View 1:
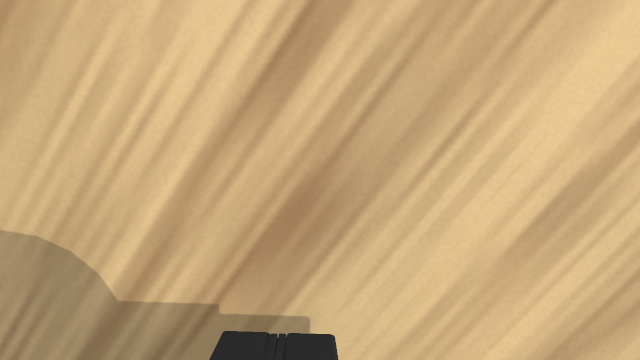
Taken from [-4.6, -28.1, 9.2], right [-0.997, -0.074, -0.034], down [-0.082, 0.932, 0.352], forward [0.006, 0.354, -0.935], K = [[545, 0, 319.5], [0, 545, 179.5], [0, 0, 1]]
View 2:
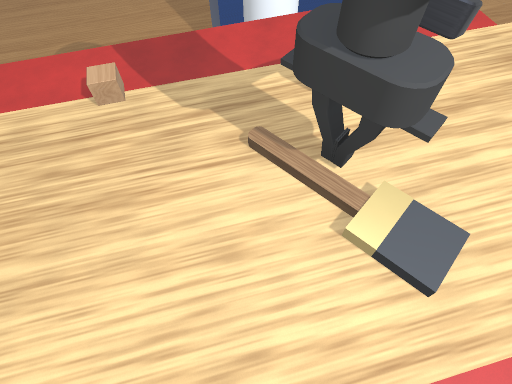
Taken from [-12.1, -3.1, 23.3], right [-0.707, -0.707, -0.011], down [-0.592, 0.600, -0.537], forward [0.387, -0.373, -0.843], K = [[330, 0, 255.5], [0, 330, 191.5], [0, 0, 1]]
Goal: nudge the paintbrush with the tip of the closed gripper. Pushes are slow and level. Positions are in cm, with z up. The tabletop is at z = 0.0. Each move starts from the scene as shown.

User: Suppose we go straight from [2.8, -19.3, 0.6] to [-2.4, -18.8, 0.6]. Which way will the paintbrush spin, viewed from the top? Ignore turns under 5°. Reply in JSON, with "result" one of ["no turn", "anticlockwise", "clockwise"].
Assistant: {"result": "no turn"}

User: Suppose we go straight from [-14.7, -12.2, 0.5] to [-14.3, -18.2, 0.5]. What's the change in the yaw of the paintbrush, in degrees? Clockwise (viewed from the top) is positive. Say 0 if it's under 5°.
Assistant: -16
